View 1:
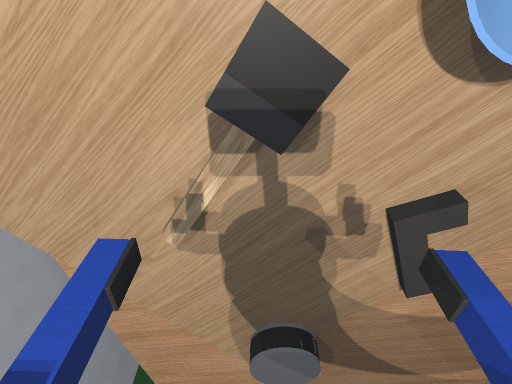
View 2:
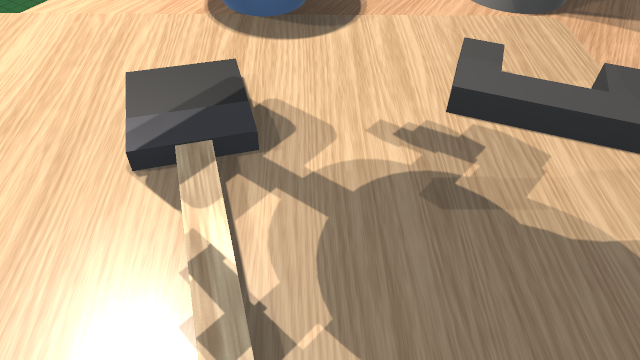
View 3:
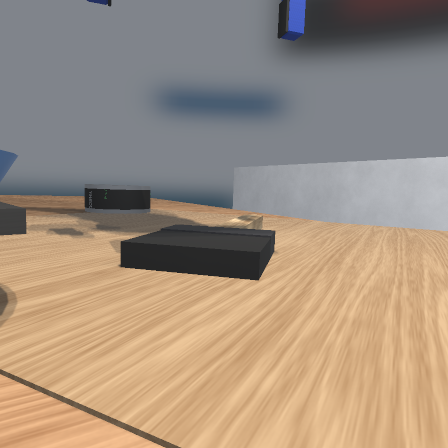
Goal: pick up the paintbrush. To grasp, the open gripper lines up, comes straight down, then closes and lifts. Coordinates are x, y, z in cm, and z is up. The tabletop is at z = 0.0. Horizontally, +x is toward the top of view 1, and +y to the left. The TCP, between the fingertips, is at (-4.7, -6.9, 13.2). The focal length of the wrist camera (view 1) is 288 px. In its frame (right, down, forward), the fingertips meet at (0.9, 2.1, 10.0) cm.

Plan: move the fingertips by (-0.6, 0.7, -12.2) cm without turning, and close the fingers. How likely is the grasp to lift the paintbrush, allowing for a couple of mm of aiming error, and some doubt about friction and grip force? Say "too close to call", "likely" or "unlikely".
too close to call
